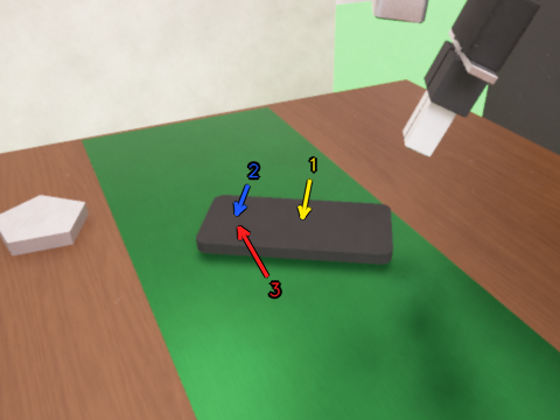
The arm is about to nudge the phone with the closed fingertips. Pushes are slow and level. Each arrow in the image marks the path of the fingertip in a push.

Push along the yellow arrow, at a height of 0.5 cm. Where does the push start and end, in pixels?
From [309, 180] to [302, 217]

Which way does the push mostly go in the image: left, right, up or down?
down

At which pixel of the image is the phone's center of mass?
[297, 227]

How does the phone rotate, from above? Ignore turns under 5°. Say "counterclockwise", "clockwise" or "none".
none
